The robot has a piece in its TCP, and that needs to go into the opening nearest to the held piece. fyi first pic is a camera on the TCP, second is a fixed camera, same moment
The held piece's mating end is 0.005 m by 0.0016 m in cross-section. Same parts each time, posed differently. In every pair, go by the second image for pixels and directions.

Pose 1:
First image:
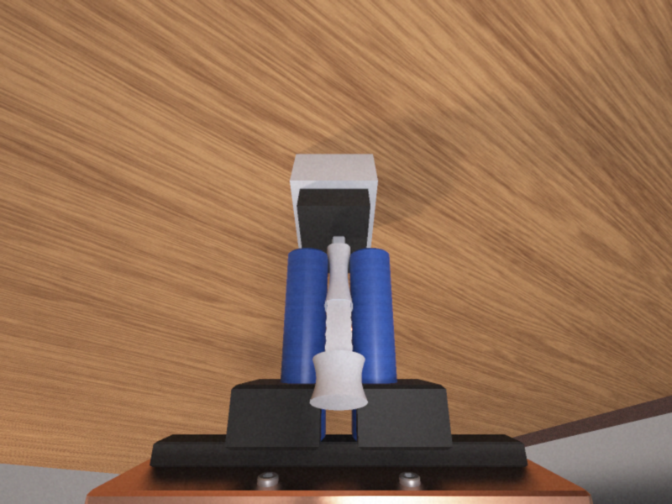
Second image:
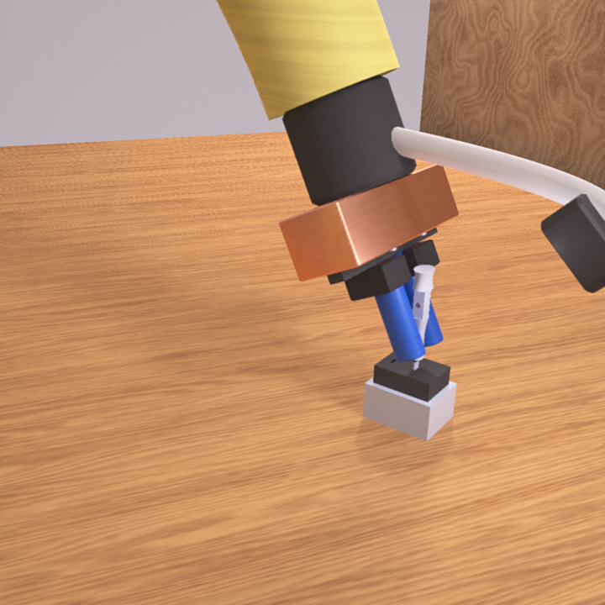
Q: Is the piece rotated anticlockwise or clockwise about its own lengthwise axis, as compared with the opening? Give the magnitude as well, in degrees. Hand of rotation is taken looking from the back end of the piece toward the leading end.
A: 0.0°
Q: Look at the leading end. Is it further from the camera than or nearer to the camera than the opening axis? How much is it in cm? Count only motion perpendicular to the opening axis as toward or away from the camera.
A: 0.0 cm

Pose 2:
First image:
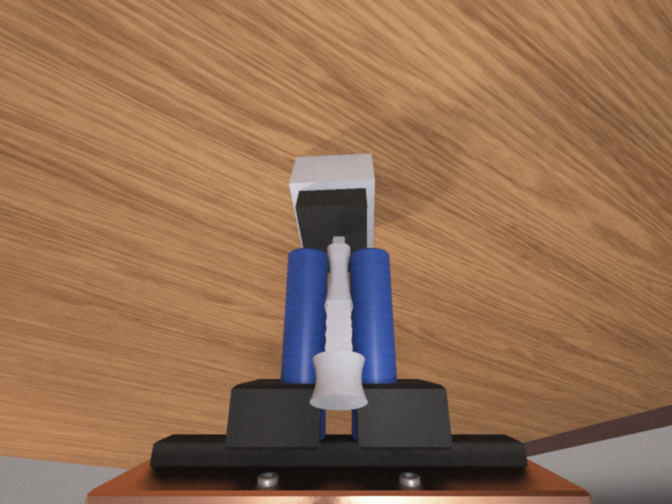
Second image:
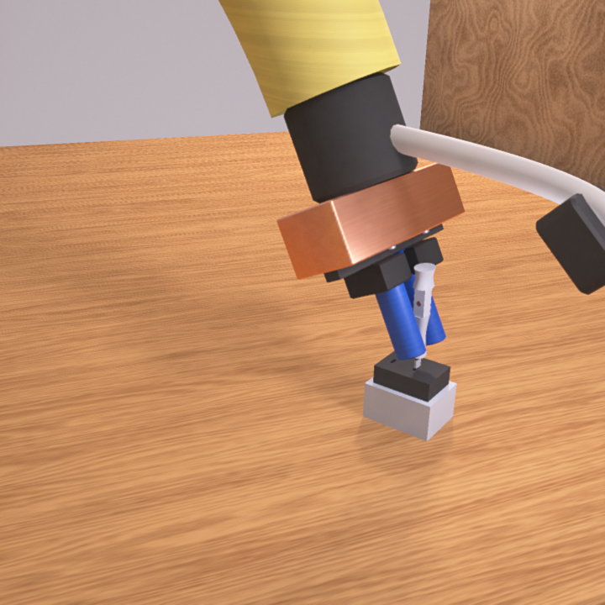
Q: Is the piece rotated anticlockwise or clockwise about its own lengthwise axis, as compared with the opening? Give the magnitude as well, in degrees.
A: 3.5° clockwise
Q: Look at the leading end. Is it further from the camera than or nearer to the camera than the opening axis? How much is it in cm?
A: 0.1 cm nearer
